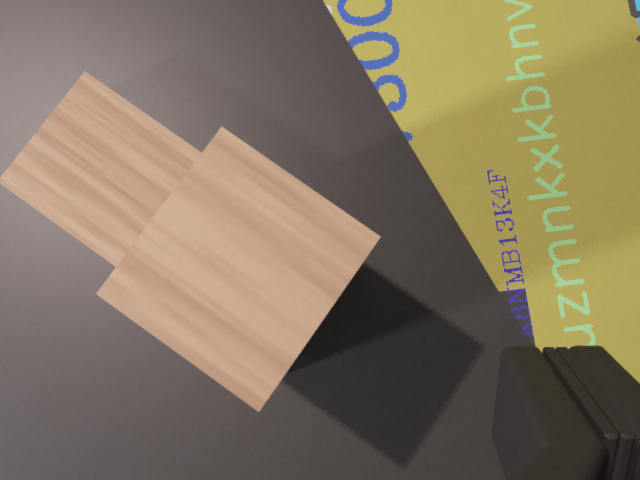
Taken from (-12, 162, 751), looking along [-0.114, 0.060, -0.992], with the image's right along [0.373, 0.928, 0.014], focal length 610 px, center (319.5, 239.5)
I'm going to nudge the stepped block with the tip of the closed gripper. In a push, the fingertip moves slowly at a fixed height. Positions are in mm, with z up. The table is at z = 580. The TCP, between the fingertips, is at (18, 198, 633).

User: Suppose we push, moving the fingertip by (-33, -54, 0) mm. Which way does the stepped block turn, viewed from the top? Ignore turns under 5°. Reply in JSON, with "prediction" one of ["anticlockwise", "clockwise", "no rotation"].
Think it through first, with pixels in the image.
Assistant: The push goes from (546, 395) to (217, 341).
In the image, it goes mostly left.
The center of mass is at (219, 251). Projected to the push's height, it's at (198, 236).
The push's line passes below the center of mass.
Pushing left, below the center of mass, turns it clockwise.
Answer: {"prediction": "clockwise"}
